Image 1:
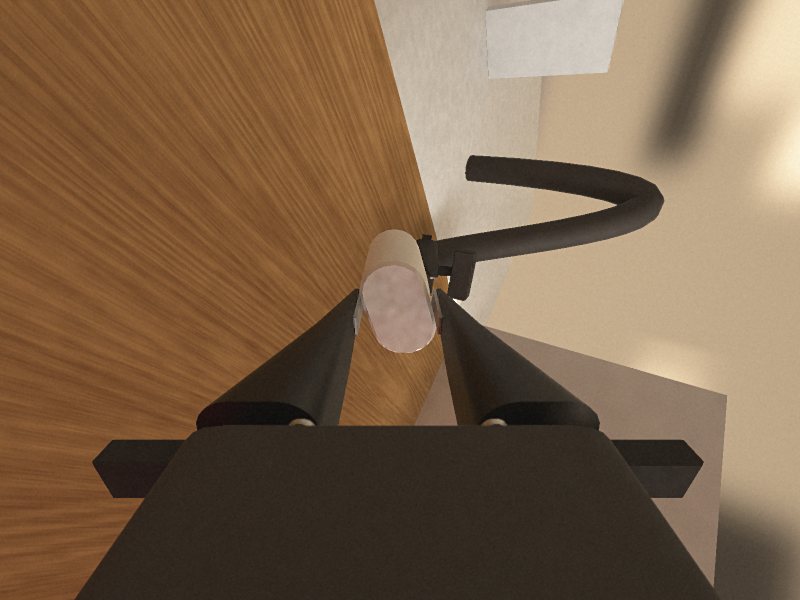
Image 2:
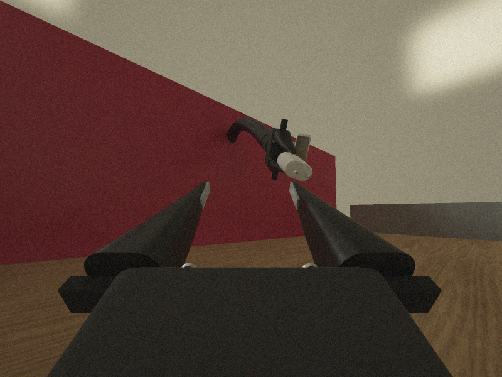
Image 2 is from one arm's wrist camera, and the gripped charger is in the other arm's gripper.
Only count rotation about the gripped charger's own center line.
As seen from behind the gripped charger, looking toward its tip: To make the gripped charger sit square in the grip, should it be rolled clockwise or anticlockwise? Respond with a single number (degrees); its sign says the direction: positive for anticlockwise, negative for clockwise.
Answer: -16
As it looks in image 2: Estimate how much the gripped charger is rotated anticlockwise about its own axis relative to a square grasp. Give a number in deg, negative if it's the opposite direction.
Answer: -16
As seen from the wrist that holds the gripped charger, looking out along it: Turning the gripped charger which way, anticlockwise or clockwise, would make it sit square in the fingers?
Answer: clockwise
